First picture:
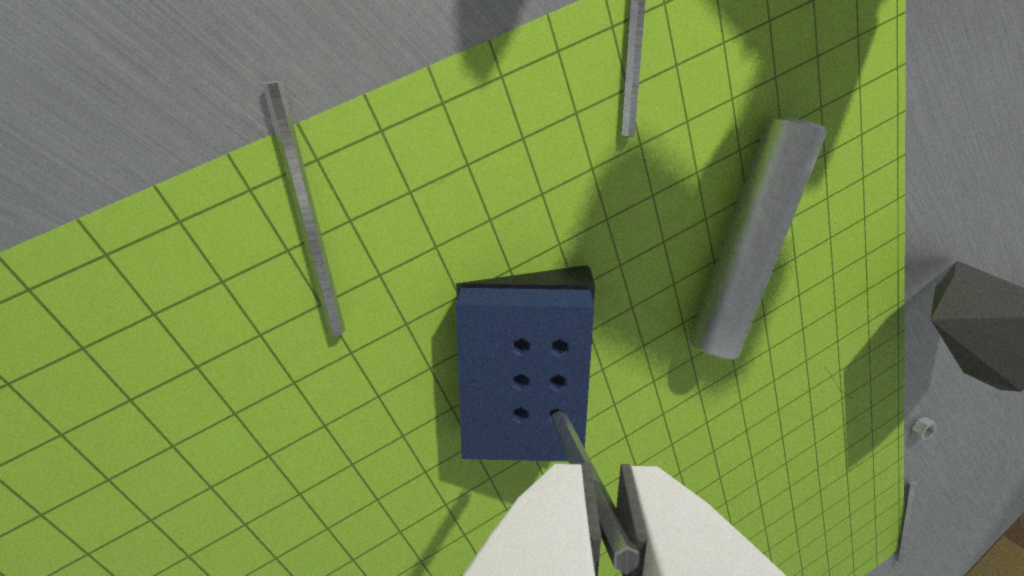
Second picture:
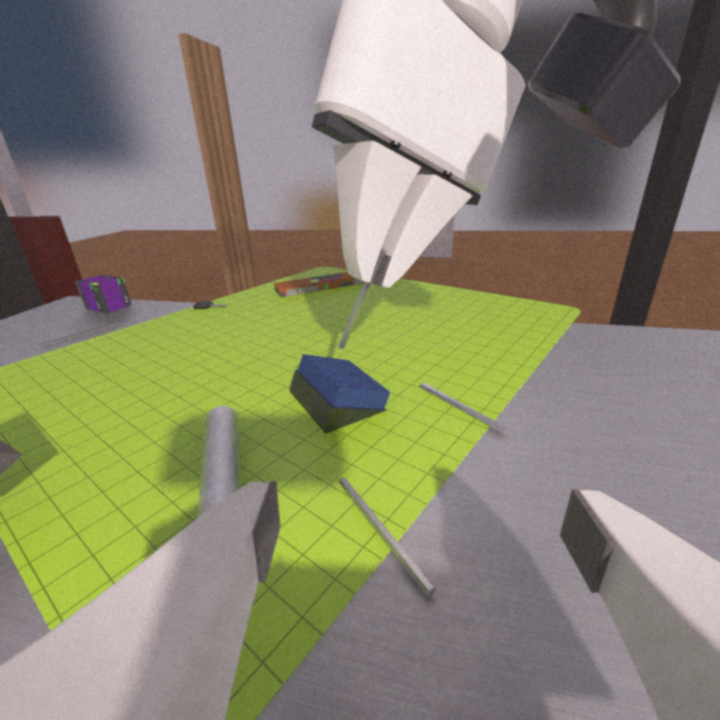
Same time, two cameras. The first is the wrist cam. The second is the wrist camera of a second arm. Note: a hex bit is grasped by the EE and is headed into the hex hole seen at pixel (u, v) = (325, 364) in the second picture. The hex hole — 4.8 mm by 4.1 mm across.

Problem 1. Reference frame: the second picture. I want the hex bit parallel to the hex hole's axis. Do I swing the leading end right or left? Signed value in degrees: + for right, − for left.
5
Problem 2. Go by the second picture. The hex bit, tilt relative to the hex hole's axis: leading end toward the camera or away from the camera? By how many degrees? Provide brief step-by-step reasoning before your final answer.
If it were straight, the hex bit would be seen about 77° from end-on
It's seen about 59° from end-on
Its back end leans 77 - 59 = 18° toward the camera, so its leading end points away from the camera
Final answer: away, 18 deg
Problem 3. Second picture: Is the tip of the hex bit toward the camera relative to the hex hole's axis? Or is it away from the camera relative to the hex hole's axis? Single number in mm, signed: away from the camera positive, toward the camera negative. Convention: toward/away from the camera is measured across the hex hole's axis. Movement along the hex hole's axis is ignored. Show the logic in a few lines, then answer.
The second picture: leading end at x=341, y=347, hex hole at x=325, y=364
The first picture: leading end at x=559, y=418, hex hole at x=556, y=416
Let g be the gap along the axis, d the offset away from the second picture's camera, and s the offset to the right in the second picture
s ≈ 6.1 mm
In the second picture it looks 12.6 mm out along the axis: 0.96 g + 0.28 d = 12.6
In the first picture it looks 0.6 mm across the axis (right is positive): -0.62 d - 0.79 s = 0.6
Solving: g = 15.7 mm, d = -8.7 mm
Final answer: -8.7
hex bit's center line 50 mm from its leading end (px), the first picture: x=605, y=515
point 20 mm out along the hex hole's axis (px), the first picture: x=559, y=463
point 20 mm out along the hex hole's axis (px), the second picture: x=334, y=334
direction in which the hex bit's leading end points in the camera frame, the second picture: [-0.36, 0.77, 0.52]
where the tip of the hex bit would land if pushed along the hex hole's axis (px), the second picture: x=333, y=371
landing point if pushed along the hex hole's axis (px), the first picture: x=556, y=384
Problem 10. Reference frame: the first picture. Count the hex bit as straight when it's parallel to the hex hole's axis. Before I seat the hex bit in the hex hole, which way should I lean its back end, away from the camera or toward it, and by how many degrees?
Away from the camera, by 17 degrees.
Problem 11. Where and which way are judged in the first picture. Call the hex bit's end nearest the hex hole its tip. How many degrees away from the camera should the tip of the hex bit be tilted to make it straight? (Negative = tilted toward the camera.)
-17°
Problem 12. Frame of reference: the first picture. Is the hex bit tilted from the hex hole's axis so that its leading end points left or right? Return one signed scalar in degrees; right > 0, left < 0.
-7
